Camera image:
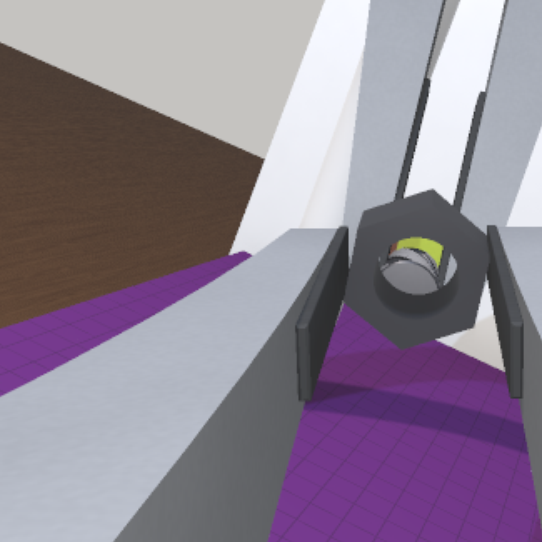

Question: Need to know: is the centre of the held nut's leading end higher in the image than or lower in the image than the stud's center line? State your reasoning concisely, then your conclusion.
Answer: Leading end at (418, 256), stud at (405, 295)
Gap along the axis ≈ 10.2 mm
Pushed straight on, it lands at (419, 251)
Its miss has a component of 44.5 px toward the top of the picture
Scale that way ≈ 6.04 px/mm
Offset = 44.5 / 6.04 = 7.4 mm
Answer: Higher

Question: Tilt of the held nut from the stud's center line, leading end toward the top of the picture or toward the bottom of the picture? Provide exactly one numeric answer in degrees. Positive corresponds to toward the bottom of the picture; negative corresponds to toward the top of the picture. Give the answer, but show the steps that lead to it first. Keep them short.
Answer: Leading end at (418, 256)
10 mm back along its center line: (416, 278)
If it were straight, that would be at (417, 262)
The difference has a component of 16.0 px toward the bottom of the picture
At about 7.02 px/mm, that's 16.0 / 7.02 = 2.3 mm
Its rear end leans asin(2.3 / 10) = 13° that way, so its leading end points toward the top of the picture
Answer: -13

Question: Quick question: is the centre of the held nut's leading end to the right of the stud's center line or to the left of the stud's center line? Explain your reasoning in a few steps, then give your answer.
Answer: Leading end at (418, 256), stud at (405, 295)
Gap along the axis ≈ 10.2 mm
Pushed straight on, it lands at (419, 251)
Its miss has a component of 13.8 px to the right
Scale that way ≈ 6.03 px/mm
Offset = 13.8 / 6.03 = 2.3 mm
Answer: Right

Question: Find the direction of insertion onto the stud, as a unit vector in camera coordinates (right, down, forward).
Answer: [-0.02, 0.01, 1.00]

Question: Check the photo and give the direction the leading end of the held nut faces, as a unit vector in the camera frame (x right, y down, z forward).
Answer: [-0.01, -0.22, 0.98]

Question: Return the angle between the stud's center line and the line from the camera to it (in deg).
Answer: 8
